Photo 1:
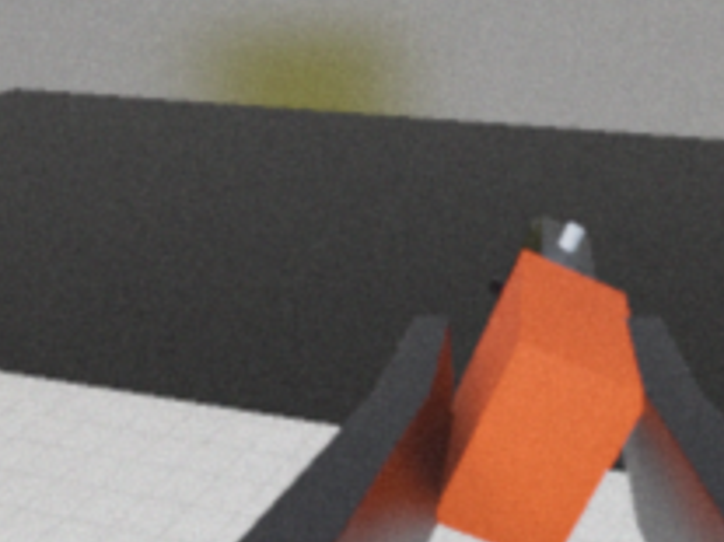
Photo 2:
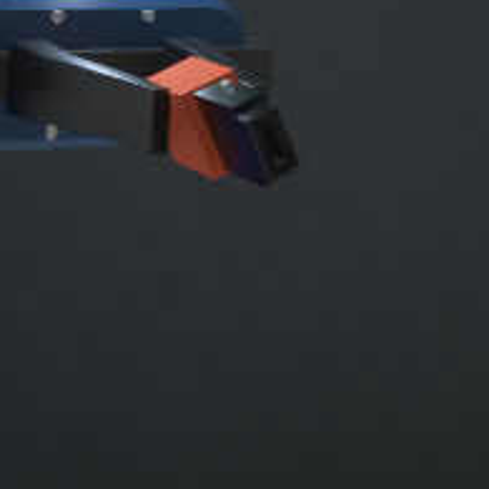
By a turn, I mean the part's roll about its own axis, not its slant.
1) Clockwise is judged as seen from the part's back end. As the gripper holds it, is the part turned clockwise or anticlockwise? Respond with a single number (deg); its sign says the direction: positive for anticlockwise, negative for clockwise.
-25
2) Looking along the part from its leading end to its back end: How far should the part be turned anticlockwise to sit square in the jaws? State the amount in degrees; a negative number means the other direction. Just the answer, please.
-25
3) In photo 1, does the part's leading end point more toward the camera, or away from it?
Away
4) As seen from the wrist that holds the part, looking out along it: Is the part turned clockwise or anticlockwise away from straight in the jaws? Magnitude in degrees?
25° clockwise
